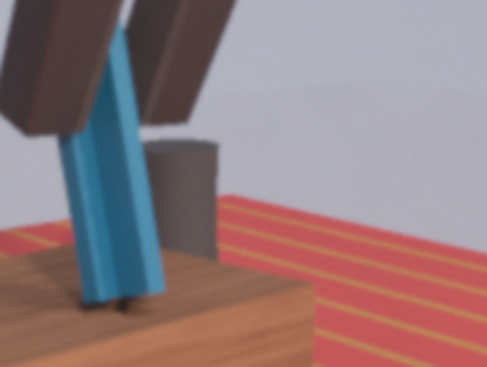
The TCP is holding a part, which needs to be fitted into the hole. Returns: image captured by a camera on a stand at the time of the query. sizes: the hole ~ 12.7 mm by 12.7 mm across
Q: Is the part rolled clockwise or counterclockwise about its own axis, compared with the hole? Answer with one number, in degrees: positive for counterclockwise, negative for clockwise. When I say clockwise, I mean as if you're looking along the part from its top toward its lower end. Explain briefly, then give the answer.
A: Across its lower end, its midline runs from (106, 300) to (159, 288)
Matched to the hole, that would run from (107, 300) to (159, 288)
So it's rolled about 1° clockwise
=> -1
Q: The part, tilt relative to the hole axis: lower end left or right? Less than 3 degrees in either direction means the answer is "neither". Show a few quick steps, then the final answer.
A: Lower end at (133, 294)
30 mm back along its center line: (101, 102)
If it were straight, that would be at (132, 100)
The difference has a component of 30.4 px left
At about 6.59 px/mm, that's 30.4 / 6.59 = 4.6 mm
Its top leans asin(4.6 / 30) = 9° that way, so its lower end points right
=> right
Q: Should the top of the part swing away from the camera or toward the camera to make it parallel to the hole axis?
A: toward
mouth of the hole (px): (119, 307)
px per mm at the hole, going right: 6.3
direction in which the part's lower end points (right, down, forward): [0.17, 0.98, 0.10]
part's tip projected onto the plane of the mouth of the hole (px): (133, 310)
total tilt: 13 degrees
